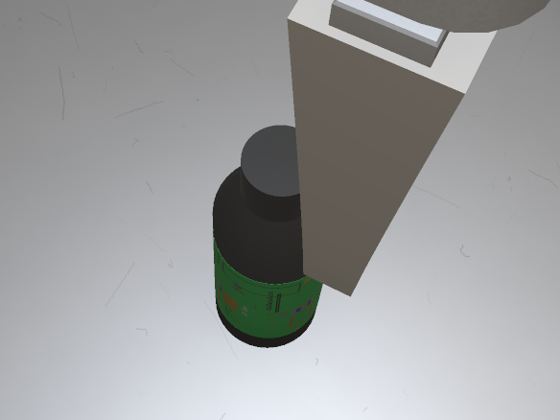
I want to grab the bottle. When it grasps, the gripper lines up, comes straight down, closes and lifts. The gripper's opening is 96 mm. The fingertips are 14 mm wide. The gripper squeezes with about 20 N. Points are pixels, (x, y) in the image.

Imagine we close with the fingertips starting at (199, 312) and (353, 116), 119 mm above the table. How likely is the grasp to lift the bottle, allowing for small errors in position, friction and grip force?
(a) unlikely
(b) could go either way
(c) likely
c
